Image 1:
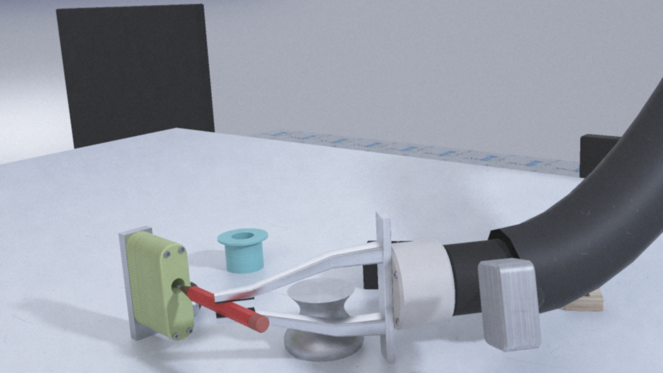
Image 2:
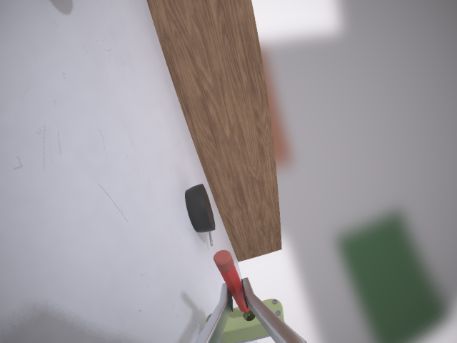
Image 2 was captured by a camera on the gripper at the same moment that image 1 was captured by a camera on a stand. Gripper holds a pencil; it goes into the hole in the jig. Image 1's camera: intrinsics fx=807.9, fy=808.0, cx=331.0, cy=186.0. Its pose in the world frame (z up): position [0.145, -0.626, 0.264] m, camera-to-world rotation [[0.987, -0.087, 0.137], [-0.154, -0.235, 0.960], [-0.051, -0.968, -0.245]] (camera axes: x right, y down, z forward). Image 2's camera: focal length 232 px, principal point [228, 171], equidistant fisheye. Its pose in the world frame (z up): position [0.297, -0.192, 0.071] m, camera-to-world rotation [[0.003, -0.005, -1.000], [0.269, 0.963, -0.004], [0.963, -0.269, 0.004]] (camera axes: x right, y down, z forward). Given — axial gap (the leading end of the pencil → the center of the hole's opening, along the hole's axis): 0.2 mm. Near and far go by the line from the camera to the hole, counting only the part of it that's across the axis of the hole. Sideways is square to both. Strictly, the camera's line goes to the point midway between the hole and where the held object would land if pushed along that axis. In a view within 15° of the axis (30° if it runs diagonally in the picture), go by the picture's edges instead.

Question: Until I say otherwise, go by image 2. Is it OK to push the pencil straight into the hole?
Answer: Yes. It's lined up and straight, so push it straight in.
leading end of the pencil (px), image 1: [177, 286]
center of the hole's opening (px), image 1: [178, 285]
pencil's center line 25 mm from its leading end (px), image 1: [196, 294]
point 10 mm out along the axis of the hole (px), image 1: [185, 289]
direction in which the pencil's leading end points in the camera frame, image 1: [-0.67, -0.15, 0.73]
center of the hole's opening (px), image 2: [249, 315]
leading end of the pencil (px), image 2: [249, 315]
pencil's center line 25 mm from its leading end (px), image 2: [244, 305]
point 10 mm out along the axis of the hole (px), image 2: [247, 312]
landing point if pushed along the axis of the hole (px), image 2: [249, 315]
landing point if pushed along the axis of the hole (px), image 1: [177, 286]
